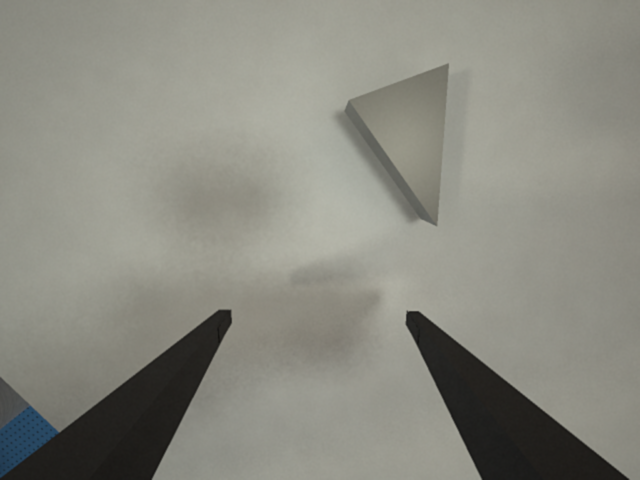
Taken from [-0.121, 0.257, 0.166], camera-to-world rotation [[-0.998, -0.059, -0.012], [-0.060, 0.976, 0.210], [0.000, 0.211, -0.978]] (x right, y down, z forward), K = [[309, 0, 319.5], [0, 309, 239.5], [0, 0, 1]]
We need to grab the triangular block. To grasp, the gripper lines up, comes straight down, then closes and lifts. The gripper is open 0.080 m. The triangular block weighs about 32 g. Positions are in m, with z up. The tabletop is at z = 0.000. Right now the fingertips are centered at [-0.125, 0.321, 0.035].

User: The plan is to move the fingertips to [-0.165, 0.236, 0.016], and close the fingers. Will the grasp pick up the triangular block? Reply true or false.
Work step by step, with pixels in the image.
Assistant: Open fingertips: [329, 133] and [501, 134]
Their height above the table: 0.016 m
Way in: clear.
The fingers overlap it by 0.008 m from their tips.
Width at the pads: 0.032 m
Once gripped, the pads press on it about 20° from head-on.
Weight: about 32 g
Center of mass: [404, 136], 0.003 m horizontally from the middle of where it's gripped
The pads can hold that.
Answer: true

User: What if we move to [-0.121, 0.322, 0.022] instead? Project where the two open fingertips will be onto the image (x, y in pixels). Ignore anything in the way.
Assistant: [231, 306] and [391, 307]

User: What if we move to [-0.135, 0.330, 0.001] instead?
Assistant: [266, 303] and [405, 305]
